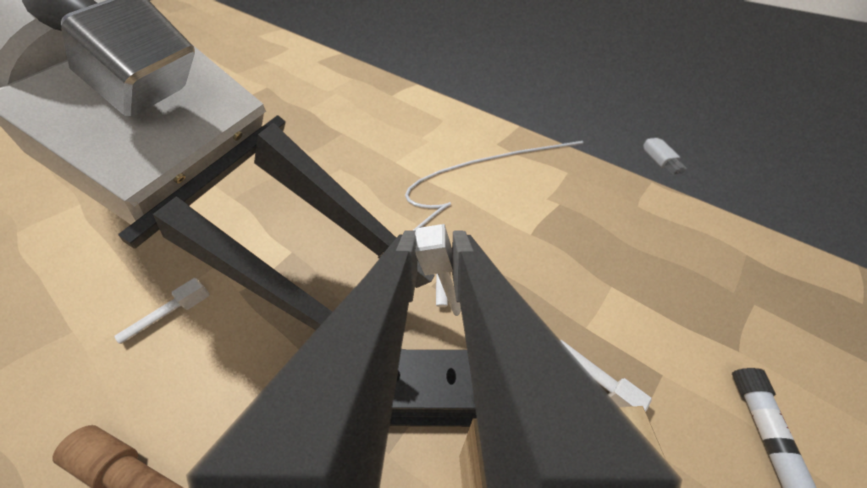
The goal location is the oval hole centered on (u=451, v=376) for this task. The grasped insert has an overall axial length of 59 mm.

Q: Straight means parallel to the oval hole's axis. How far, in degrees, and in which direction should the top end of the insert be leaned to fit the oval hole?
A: 14° to the right
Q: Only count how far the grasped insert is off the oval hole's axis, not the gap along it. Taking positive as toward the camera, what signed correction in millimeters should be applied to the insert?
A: +19.7 mm
